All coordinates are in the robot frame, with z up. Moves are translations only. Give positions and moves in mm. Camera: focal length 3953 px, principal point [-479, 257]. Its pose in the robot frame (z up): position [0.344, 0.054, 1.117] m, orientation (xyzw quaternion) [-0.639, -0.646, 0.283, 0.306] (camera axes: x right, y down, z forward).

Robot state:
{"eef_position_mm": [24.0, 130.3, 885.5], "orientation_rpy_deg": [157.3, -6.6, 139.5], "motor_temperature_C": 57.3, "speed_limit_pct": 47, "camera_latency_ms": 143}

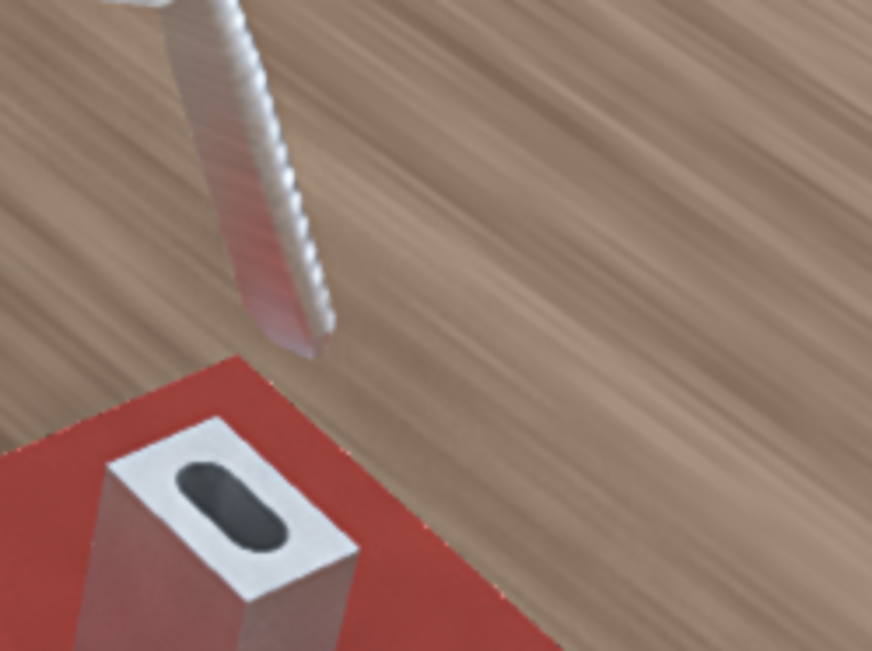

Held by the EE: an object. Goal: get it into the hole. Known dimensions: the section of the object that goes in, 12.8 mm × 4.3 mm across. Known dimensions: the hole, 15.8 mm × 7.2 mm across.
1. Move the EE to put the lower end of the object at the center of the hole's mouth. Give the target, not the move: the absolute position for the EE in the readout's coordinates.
[20.6, 127.9, 857.9]

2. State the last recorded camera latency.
143 ms
